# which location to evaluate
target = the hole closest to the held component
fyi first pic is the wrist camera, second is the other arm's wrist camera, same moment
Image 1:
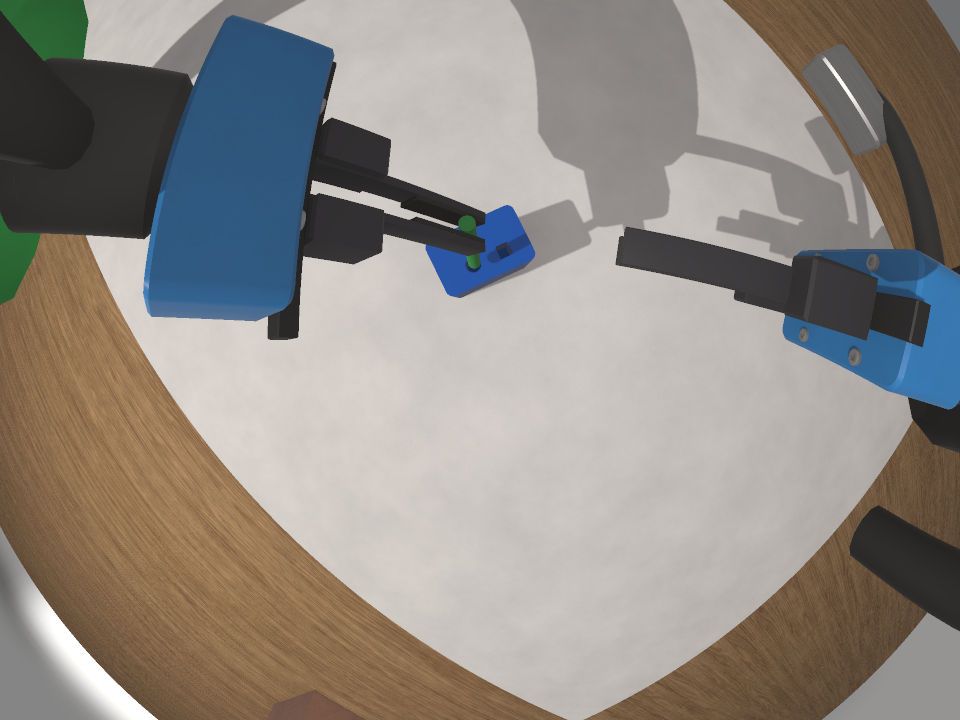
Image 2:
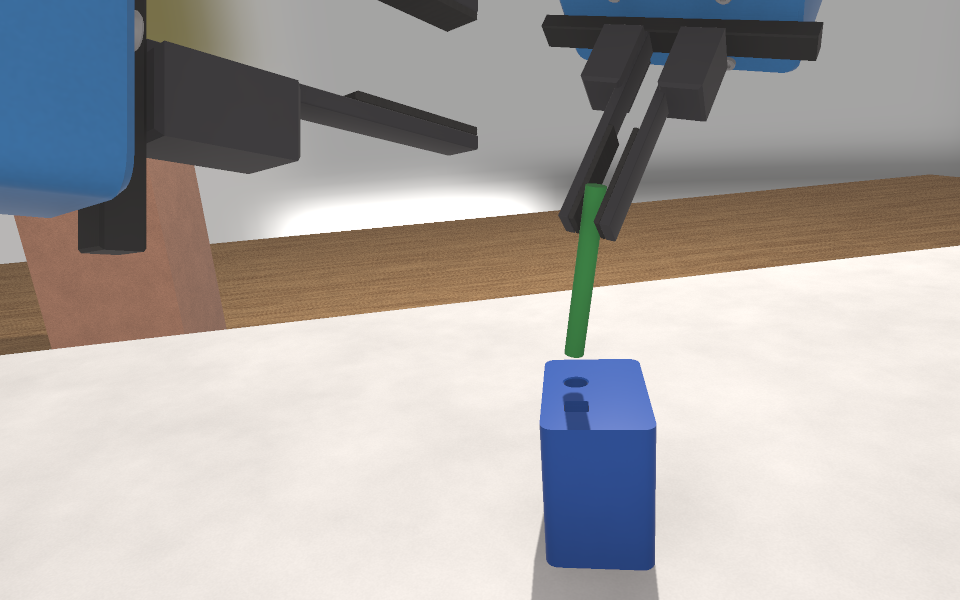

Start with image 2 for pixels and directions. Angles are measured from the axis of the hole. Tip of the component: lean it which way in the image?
Right

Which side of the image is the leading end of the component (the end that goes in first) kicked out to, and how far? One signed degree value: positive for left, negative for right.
8°

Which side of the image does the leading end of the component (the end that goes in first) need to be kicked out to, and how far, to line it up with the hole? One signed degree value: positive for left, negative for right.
-8°

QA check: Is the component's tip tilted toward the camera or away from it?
The tip is tilted 3° away from the camera.

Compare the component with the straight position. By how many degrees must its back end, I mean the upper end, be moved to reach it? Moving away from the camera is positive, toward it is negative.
+3°

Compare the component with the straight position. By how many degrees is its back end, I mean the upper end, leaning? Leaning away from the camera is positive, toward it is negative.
-3°
